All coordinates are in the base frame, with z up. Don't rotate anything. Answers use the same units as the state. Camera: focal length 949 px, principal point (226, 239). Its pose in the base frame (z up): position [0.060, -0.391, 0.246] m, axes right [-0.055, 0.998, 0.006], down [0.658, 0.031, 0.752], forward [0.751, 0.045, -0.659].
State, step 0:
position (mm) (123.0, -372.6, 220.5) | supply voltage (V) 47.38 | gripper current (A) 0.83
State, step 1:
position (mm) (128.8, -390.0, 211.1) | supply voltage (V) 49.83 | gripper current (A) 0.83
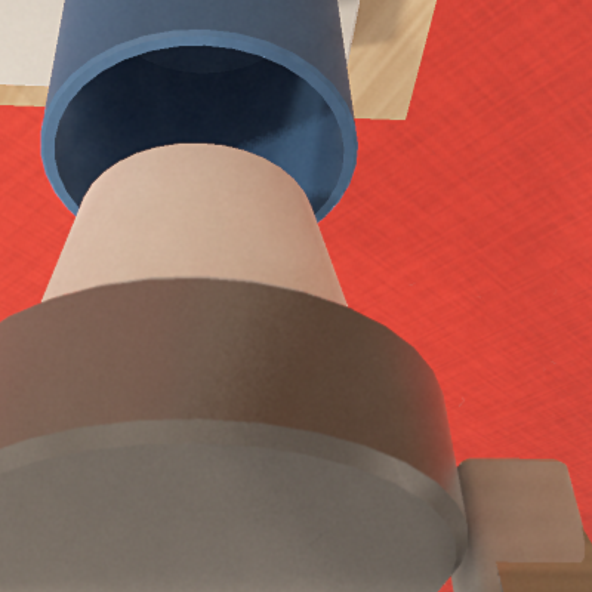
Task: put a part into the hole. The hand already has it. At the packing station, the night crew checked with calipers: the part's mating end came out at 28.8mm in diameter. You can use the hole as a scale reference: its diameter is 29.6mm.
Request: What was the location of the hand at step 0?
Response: (123.0, -372.6, 220.5)
